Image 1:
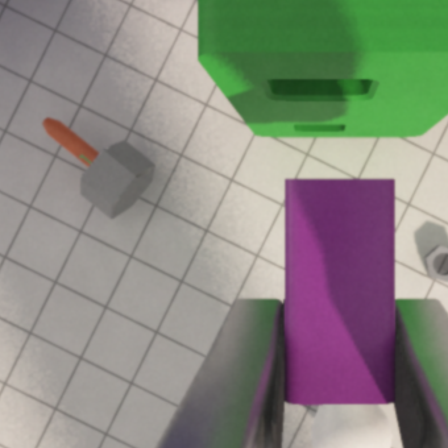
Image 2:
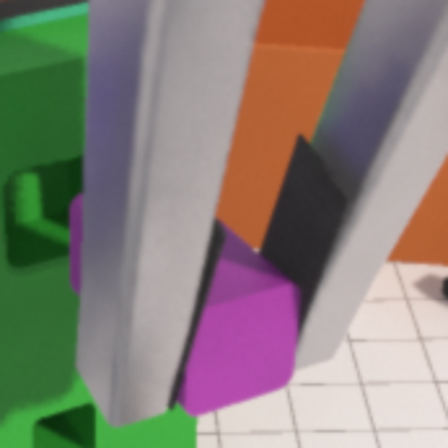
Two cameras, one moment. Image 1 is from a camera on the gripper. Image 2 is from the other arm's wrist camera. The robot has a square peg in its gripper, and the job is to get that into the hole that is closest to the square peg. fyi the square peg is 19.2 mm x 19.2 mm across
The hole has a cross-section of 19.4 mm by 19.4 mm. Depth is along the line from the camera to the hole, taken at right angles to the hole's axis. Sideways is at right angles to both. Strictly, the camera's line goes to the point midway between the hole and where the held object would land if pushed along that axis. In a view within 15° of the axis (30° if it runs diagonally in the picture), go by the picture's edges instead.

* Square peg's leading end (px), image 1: (338, 181)
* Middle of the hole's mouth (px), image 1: (320, 90)
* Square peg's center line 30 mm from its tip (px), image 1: (338, 345)
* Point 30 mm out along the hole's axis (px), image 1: (319, 248)
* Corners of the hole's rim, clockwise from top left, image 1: (265, 79), (375, 80), (367, 100), (272, 100)
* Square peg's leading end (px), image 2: (121, 233)
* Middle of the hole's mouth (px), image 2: (58, 214)
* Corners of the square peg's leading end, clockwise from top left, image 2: (69, 196), (173, 170), (170, 268), (70, 296)
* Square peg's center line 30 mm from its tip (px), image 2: (214, 323)
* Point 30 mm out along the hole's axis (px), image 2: (139, 296)
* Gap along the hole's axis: 0.018 m
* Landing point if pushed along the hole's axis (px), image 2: (74, 188)
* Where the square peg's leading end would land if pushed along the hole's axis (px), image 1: (338, 86)
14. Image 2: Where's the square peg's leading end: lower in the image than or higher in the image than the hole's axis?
Higher
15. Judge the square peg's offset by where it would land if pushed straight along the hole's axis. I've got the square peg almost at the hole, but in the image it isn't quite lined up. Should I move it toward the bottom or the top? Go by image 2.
bottom
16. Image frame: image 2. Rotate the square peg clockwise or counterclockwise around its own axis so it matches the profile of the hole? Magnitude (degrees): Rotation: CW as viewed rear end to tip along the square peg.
Counterclockwise, 1°
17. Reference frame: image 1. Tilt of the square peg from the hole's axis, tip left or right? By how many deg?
0°
